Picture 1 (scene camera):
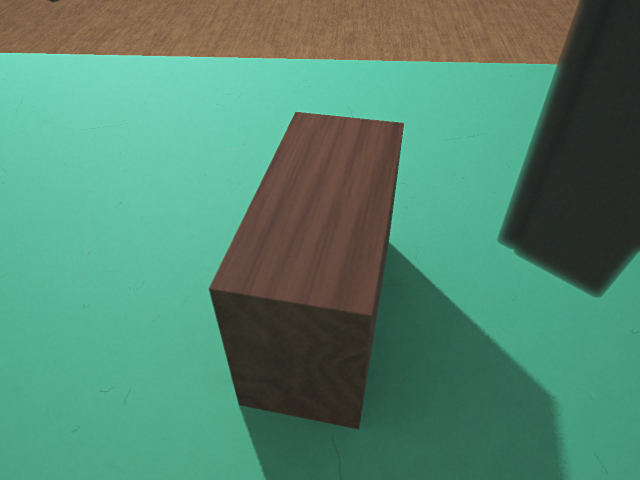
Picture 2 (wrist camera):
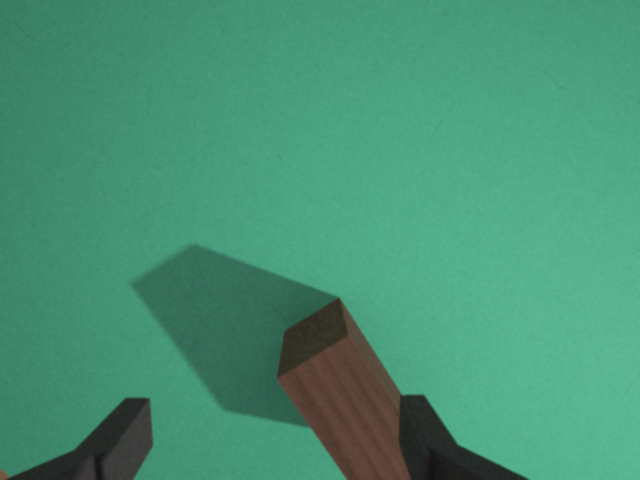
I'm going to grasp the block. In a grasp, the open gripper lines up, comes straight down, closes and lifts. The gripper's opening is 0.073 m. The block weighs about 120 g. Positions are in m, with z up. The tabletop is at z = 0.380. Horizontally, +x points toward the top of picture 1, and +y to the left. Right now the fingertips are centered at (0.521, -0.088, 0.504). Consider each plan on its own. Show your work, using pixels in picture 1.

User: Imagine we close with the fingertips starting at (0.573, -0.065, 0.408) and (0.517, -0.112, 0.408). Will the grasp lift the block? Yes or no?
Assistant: Open fingertips: (230, 275) and (387, 443)
Their height above the table: 0.028 m
Way in: clear.
The fingers overlap it by 0.031 m from their tips.
They meet a corner or a slope.
That's too steep for friction to hold.
Answer: No

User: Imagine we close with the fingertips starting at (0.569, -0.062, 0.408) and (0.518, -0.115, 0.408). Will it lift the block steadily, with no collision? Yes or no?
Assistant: Open fingertips: (219, 284) and (397, 438)
Their height above the table: 0.028 m
Way in: clear.
The fingers overlap it by 0.031 m from their tips.
They meet a corner or a slope.
That's too steep for friction to hold.
Answer: No

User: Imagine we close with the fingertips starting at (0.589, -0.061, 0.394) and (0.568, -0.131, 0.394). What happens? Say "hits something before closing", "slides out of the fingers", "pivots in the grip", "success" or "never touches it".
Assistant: Open fingertips: (229, 268) and (424, 312)
Their height above the table: 0.014 m
Way in: clear.
The fingers overlap it by 0.045 m from their tips.
Width at the pads: 0.040 m
Once gripped, the pads press on it about 5° from head-on.
Weight: about 120 g
Center of mass: (324, 258), 0.001 m horizontally from the middle of where it's gripped
The pads can hold that.
Answer: success

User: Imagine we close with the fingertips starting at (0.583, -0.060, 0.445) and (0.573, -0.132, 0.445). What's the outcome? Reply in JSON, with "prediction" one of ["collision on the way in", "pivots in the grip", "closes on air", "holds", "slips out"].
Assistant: Open fingertips: (198, 166) and (451, 186)
Their height above the table: 0.065 m
Way in: clear.
Between the pads: nothing. They close 0.006 m short of it.
Answer: {"prediction": "closes on air"}

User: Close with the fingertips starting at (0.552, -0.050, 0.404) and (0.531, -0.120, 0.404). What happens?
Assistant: Open fingertips: (174, 335) and (410, 398)
Their height above the table: 0.024 m
Way in: clear.
The fingers overlap it by 0.035 m from their tips.
Width at the pads: 0.039 m
Once gripped, the pads press on it head-on.
Weight: about 120 g
Center of mass: (324, 258), 0.040 m horizontally from the middle of where it's gripped
The pads can hold that.
Answer: It's held firmly, and lifts cleanly.
